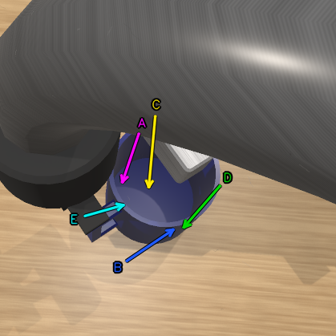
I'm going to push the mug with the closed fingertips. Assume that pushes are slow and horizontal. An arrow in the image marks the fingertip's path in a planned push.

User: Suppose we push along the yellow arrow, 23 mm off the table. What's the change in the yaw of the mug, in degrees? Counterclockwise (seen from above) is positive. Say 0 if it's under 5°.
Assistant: 0
